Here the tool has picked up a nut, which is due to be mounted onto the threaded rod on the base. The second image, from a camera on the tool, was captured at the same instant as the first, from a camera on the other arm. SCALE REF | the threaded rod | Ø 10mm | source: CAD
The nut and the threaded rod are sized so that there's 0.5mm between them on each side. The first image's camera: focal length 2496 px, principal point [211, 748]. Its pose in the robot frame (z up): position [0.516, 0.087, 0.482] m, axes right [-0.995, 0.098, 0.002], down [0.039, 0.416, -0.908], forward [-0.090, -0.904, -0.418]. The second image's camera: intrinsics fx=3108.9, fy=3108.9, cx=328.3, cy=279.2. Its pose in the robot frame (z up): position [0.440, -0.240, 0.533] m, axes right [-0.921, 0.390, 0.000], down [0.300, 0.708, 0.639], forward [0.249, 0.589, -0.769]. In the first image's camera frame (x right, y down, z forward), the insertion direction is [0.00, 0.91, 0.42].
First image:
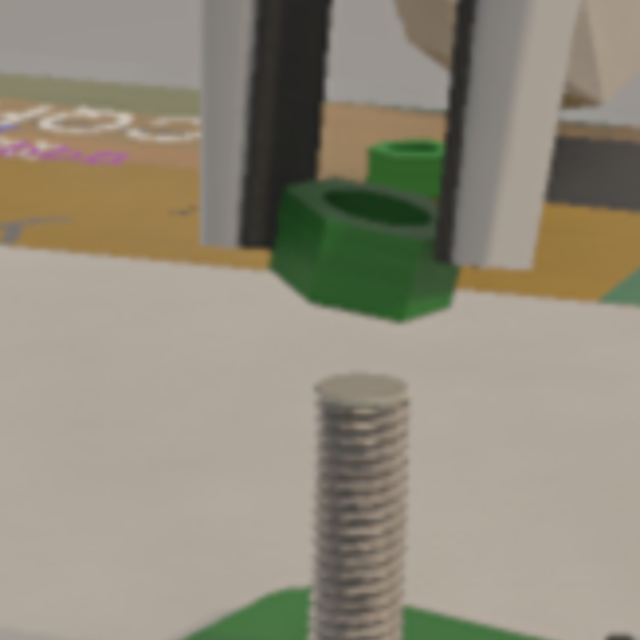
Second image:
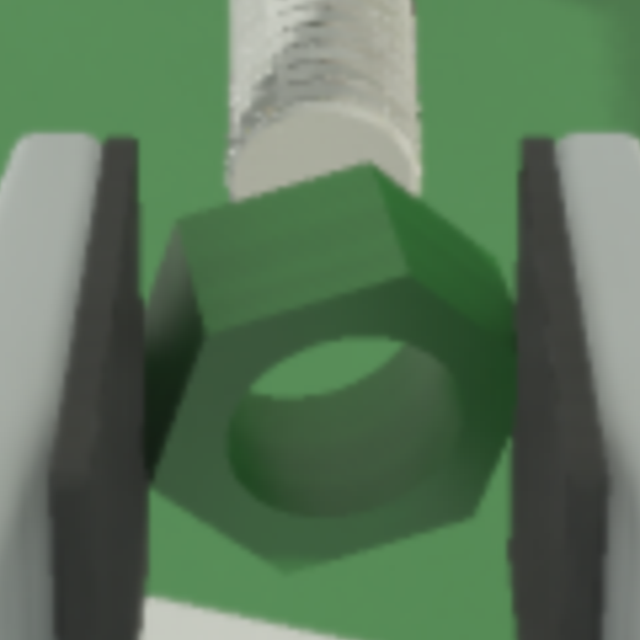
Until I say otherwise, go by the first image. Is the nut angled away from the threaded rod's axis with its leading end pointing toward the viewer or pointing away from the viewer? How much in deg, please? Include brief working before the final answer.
If it were straight, the nut would be seen about 76° from end-on
It's seen about 73° from end-on
Its rear end leans 76 - 73 = 3° toward the viewer, so its leading end points away from the viewer
Final answer: away, 3 degrees
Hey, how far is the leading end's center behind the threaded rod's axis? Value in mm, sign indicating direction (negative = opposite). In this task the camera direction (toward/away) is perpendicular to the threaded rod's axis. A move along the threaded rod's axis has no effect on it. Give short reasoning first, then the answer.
The first image: leading end at [358, 290], threaded rod at [362, 385]
The second image: leading end at [308, 310], threaded rod at [323, 184]
Let g be the gap along the axis, d the offset away from the first image's camera, and s the offset to the right in the first image
s ≈ -0.7 mm
In the first image it looks 9.3 mm out along the axis: 0.96 g + 0.28 d = 9.3
In the second image it looks 5.9 mm out along the axis: 0.62 g - 0.76 d - 0.19 s = 5.9
Solving: g = 9.6 mm, d = 0.3 mm
Final answer: 0.3
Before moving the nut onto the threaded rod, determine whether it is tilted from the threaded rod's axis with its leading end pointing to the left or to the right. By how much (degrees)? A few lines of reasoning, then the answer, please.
Leading end at [358, 290]
10 mm back along its center line: [381, 192]
If it were straight, that would be at [361, 188]
The difference has a component of 19.8 px to the right
At about 10.39 px/mm, that's 19.8 / 10.39 = 1.9 mm
Its rear end leans asin(1.9 / 10) = 11° that way, so its leading end points to the left
Final answer: left, 11 degrees
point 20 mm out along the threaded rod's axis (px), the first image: [368, 186]
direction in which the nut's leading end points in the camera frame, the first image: [-0.19, 0.86, 0.47]
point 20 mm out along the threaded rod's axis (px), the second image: [322, 459]
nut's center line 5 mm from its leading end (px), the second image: [329, 379]
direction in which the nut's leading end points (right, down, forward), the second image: [-0.20, -0.63, 0.75]
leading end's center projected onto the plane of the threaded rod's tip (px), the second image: [309, 184]
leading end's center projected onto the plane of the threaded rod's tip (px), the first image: [356, 385]
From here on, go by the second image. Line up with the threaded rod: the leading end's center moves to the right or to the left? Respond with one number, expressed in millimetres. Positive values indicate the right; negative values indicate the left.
0.7
